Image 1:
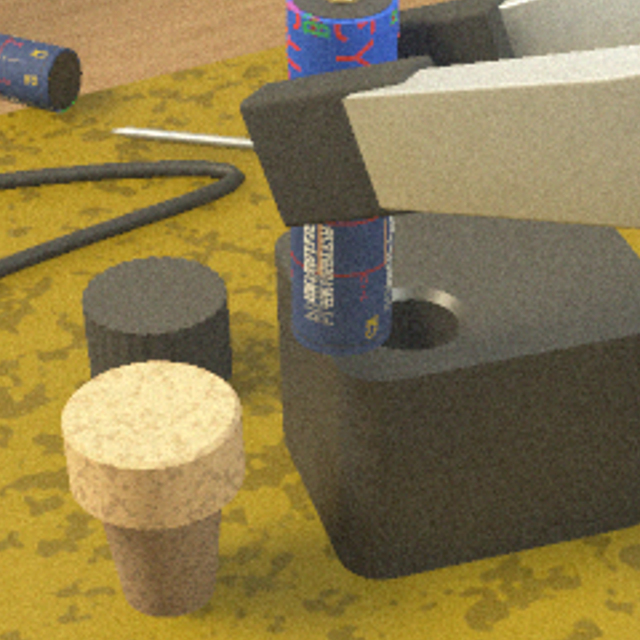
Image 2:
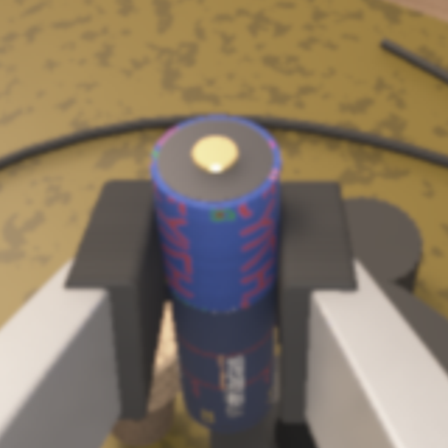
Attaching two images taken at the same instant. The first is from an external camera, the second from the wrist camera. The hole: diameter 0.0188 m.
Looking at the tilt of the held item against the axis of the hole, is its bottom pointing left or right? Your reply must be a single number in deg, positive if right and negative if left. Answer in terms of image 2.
0.0

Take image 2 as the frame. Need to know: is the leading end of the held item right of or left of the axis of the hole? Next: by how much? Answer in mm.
Left, 18.7 mm

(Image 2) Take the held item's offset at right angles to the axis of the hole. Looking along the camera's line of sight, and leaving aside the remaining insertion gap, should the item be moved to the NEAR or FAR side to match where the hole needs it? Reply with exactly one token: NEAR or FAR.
NEAR

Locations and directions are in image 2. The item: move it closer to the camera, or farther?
Closer

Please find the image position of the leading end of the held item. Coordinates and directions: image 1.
(341, 329)

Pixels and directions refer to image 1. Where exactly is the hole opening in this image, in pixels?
(411, 317)

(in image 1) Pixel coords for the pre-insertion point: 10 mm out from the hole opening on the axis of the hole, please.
(411, 273)

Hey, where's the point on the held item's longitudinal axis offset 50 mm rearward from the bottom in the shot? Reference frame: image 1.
(342, 81)

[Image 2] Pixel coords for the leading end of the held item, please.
(228, 392)

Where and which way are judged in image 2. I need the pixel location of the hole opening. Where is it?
(320, 429)

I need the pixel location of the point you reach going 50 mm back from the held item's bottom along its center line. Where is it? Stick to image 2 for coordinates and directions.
(219, 227)

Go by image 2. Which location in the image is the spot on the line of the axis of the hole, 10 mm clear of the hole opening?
(323, 403)

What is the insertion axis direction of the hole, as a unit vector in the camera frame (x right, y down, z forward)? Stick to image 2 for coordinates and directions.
[0.02, 0.60, 0.80]

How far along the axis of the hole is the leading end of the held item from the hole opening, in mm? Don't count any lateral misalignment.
6.6 mm

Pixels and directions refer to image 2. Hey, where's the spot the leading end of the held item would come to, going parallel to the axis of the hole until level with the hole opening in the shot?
(228, 409)

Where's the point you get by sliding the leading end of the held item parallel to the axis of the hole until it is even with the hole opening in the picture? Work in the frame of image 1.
(342, 358)
